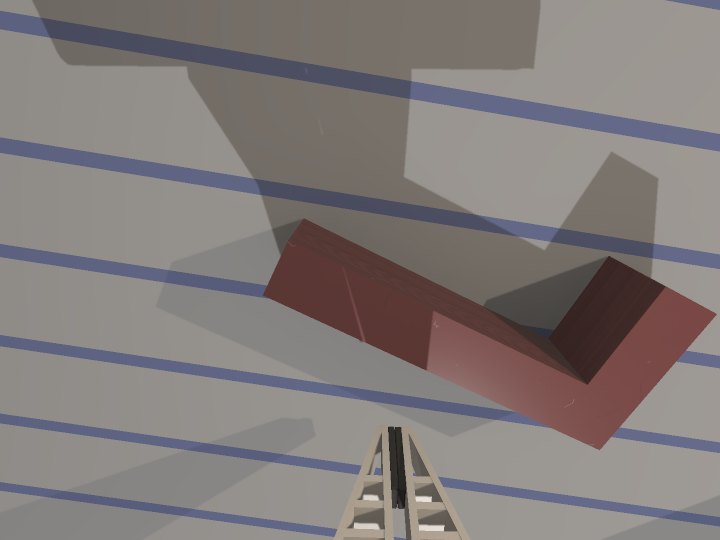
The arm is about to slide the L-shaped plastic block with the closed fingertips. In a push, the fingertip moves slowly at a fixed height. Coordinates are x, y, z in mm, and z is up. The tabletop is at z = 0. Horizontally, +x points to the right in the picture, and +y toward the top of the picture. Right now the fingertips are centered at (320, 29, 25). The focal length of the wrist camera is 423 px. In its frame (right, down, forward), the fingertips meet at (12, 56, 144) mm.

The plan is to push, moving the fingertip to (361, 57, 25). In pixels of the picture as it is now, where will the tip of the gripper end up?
(524, 363)

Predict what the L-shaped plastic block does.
It slides, and turns counterclockwise by about 15° (seen from above).
